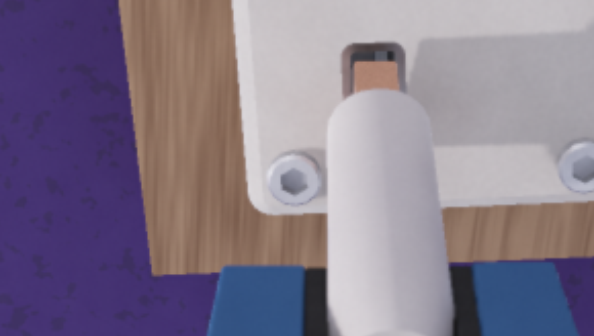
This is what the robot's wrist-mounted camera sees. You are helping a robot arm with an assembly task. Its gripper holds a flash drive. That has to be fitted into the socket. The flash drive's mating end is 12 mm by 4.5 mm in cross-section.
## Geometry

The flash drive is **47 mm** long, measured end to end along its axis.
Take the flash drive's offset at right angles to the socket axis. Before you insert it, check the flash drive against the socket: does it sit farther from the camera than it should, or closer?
Closer
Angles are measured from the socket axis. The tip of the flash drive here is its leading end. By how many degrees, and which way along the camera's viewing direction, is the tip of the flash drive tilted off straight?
9° toward the camera
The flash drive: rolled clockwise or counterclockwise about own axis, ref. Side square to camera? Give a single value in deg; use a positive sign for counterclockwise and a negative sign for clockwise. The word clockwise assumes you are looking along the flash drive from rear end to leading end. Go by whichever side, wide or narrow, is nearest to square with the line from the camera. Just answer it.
-4
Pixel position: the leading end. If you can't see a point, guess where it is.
[374, 111]
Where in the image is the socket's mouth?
[374, 106]
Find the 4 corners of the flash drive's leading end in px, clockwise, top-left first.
[353, 60], [396, 60], [394, 159], [353, 159]
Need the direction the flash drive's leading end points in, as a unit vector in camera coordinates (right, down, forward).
[-0.02, -0.61, 0.80]
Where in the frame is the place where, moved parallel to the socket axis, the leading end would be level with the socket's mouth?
[373, 100]
